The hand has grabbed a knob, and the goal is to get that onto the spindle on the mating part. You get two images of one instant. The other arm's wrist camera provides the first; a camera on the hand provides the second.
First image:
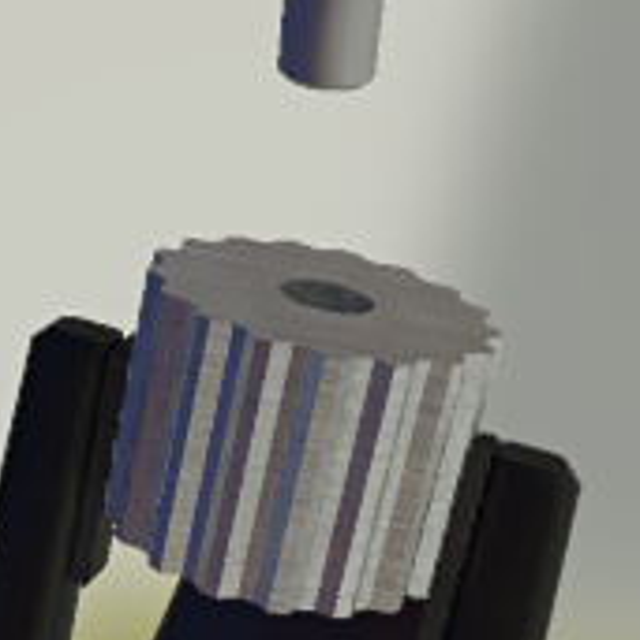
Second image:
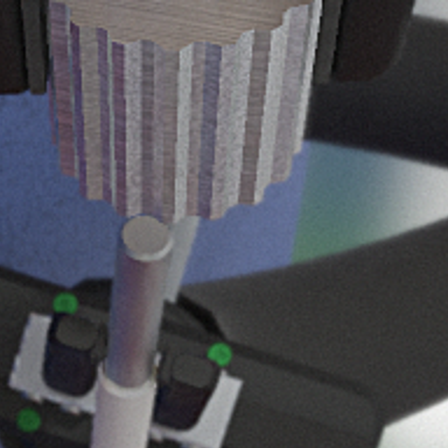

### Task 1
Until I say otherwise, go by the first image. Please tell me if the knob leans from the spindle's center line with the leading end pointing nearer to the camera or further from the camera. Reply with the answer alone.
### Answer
Further
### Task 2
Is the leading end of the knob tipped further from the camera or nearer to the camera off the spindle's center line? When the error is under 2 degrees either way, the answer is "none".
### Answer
Further
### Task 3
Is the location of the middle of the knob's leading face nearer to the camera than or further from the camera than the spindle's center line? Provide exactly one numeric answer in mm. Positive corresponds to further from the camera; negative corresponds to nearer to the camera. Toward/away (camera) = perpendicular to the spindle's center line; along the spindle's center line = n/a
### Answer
-0.4
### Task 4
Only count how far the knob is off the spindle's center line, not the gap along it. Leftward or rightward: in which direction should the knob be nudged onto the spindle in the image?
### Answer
Leftward
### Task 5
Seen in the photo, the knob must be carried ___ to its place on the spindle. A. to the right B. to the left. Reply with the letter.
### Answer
B
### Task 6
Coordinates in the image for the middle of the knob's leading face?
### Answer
[326, 296]
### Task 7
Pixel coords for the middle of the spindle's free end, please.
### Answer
[325, 78]
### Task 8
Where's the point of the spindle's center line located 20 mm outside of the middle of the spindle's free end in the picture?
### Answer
[294, 362]
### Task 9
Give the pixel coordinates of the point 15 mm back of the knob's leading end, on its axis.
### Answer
[280, 496]
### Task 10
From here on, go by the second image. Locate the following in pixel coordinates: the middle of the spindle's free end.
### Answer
[146, 235]
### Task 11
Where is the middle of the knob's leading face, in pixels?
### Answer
[176, 136]
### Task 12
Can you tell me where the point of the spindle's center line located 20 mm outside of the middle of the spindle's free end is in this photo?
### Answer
[164, 94]
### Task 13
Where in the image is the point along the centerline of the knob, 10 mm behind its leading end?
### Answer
[179, 44]
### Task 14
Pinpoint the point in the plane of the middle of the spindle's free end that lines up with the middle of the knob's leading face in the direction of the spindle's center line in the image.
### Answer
[161, 235]
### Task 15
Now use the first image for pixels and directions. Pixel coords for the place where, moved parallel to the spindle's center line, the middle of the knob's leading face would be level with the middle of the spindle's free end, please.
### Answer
[350, 82]
